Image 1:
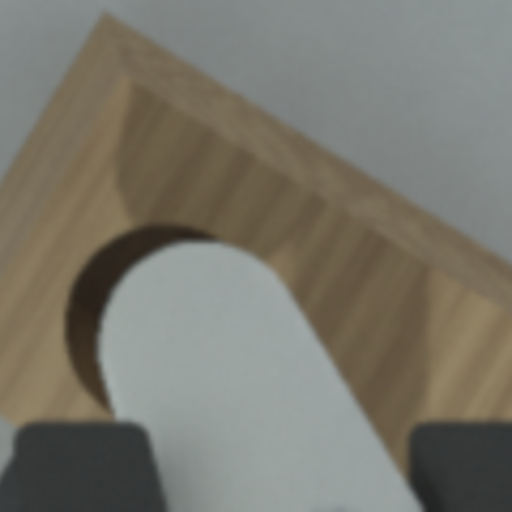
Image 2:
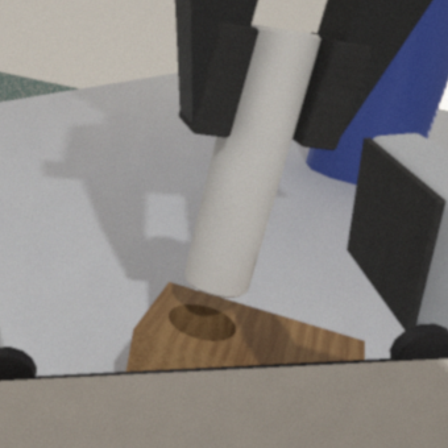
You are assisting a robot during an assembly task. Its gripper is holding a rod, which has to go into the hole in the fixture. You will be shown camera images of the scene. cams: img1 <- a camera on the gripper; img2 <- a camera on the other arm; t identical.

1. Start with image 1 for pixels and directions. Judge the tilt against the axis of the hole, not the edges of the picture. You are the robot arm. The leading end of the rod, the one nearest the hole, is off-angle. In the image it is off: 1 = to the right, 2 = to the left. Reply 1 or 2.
2
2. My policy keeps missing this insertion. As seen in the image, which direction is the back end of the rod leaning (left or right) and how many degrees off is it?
Right, 2 degrees
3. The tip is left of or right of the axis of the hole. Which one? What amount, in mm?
2.4 mm right
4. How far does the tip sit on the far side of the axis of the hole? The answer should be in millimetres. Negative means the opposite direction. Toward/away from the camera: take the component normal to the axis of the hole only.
-1.2
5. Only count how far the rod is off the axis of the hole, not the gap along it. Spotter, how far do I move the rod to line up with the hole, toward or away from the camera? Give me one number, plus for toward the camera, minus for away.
-1.2 mm
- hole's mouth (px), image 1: [166, 327]
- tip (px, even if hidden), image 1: [200, 343]
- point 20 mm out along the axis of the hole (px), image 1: [187, 406]
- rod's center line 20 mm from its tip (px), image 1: [235, 423]
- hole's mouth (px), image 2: [202, 321]
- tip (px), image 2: [215, 283]
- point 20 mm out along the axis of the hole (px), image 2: [218, 252]
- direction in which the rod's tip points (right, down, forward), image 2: [-0.15, 0.91, 0.39]
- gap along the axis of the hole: 10.5 mm
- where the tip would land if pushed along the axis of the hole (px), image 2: [207, 318]
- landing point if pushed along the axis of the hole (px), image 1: [189, 305]
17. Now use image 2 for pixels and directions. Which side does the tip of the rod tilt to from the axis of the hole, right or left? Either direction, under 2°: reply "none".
none
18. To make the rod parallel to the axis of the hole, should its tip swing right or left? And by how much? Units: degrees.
1° right
